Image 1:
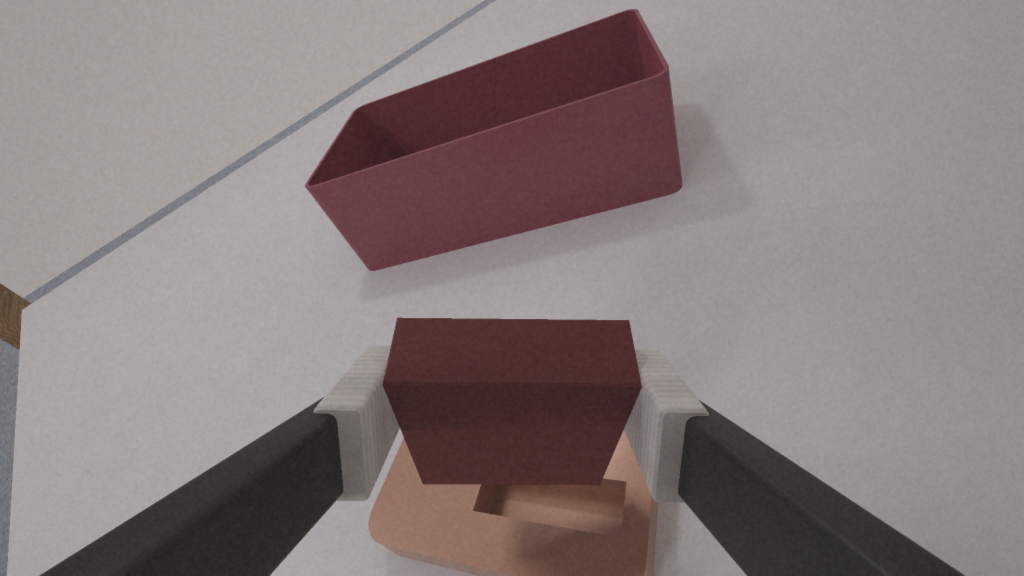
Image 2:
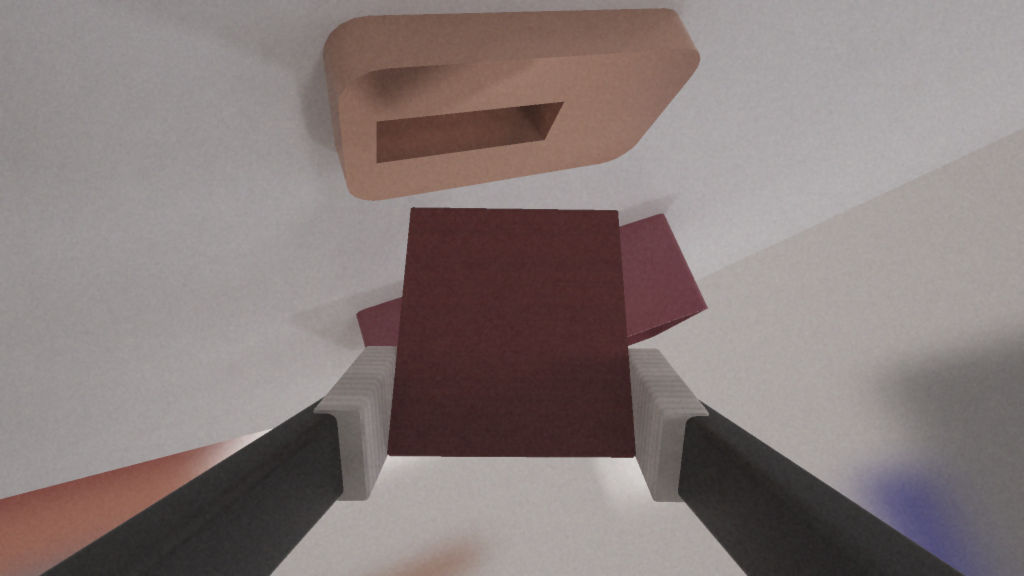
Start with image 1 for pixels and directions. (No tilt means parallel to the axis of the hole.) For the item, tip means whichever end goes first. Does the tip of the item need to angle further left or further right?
Further right

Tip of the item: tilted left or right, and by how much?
Left by 20°

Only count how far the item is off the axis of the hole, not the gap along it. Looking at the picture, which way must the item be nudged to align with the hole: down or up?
Down

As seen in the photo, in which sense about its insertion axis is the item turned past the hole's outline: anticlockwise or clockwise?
anticlockwise

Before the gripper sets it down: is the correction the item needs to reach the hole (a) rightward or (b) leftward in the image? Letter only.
a

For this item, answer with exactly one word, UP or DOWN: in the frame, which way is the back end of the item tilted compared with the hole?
DOWN

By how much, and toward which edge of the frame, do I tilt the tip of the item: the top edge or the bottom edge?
5° toward the bottom edge
